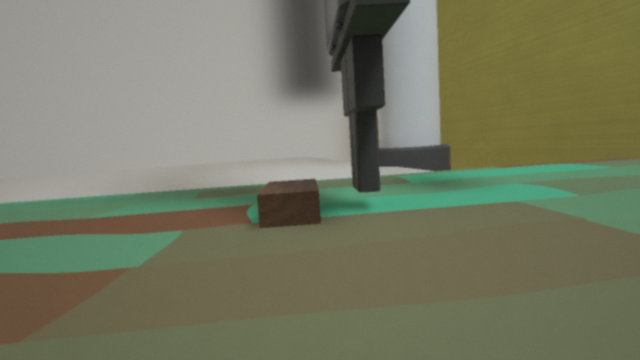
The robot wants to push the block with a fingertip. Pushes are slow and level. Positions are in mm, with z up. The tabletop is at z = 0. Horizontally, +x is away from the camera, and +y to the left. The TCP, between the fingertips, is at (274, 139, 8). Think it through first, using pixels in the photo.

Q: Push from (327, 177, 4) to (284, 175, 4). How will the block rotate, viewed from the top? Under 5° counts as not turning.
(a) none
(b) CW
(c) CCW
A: Center of mass: (291, 199)
Path: (295, 187) to (293, 198)
The line of the push goes through the center of mass.
That leaves almost no lever to turn it.
Answer: a
